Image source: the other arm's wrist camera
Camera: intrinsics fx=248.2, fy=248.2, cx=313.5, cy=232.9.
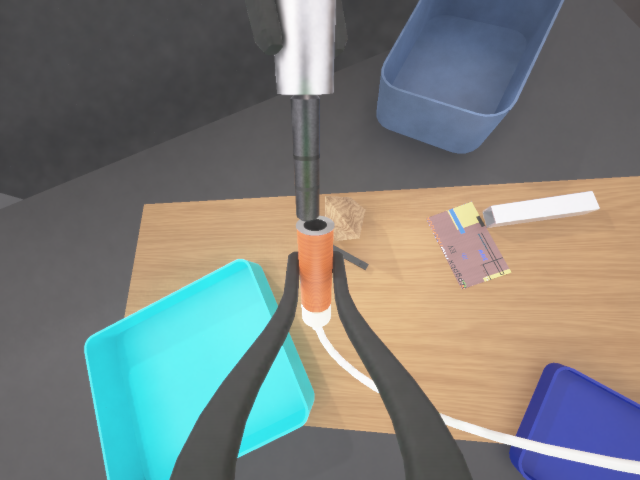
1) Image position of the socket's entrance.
(315, 224)

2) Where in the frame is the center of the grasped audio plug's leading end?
(307, 217)

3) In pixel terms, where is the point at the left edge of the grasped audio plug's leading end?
(299, 218)

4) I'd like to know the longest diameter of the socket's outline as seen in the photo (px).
24 px

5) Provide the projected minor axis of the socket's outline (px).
12 px

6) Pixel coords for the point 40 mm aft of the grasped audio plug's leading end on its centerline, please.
(303, 33)

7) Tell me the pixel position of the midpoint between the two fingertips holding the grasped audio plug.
(306, 51)

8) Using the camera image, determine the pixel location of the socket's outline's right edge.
(327, 224)

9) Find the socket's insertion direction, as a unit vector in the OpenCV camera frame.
[0.02, 0.84, 0.54]

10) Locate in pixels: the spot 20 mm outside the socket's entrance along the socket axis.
(314, 153)

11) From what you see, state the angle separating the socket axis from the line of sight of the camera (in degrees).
59 deg

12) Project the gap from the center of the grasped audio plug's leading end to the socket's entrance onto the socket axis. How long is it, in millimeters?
2.5 mm

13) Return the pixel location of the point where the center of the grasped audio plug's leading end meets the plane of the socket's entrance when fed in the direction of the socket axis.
(308, 225)

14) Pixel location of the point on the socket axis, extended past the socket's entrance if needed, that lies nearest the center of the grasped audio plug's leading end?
(315, 217)

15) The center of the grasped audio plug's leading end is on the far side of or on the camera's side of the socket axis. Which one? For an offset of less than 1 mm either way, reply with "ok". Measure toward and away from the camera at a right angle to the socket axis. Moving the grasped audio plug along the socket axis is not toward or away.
ok

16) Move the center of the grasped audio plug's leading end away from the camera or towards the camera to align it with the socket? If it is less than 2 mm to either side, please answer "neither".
neither
